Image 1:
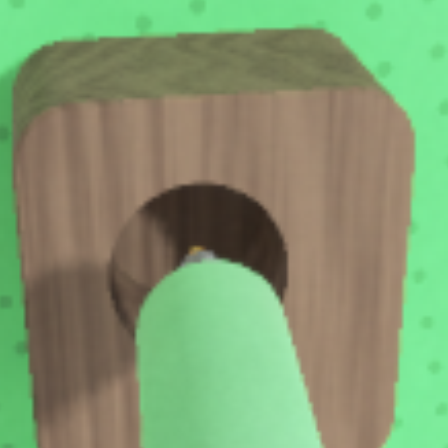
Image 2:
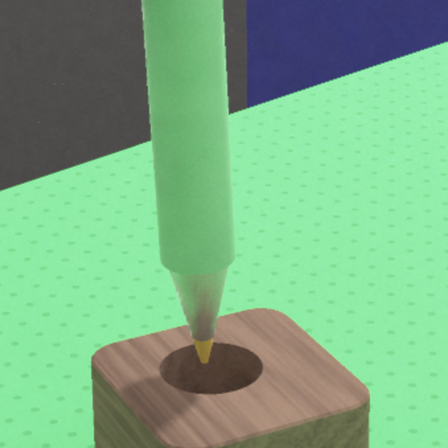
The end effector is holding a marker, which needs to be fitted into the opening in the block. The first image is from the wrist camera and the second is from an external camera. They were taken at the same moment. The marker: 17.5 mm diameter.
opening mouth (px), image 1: (198, 276)
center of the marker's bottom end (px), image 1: (197, 252)
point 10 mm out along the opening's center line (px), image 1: (207, 303)
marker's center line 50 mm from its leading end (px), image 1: (225, 418)
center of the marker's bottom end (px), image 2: (204, 361)
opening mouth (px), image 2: (211, 367)
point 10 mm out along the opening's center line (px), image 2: (210, 329)
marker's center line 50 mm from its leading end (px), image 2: (192, 169)
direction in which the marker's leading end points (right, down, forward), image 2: [0.03, 0.92, 0.40]
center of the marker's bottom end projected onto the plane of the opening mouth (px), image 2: (204, 362)
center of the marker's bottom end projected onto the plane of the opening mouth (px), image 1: (196, 252)

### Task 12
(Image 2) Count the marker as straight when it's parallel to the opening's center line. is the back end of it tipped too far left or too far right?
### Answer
left

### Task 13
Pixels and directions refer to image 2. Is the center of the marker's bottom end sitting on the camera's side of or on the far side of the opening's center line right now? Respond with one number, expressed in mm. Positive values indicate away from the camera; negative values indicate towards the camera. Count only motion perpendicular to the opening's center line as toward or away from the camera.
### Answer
2.8

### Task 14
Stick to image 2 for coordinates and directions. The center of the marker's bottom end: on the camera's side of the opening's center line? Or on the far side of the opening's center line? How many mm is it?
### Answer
far side, 2.8 mm

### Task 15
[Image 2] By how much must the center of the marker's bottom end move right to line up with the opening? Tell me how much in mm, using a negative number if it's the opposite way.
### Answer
1.5

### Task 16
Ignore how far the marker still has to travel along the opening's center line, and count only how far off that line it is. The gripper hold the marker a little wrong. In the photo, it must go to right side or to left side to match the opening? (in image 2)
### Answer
Right side

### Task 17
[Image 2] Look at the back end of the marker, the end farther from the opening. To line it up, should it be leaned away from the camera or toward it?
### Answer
Away

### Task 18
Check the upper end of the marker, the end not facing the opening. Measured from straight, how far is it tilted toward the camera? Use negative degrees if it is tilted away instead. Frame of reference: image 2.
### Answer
1.6°
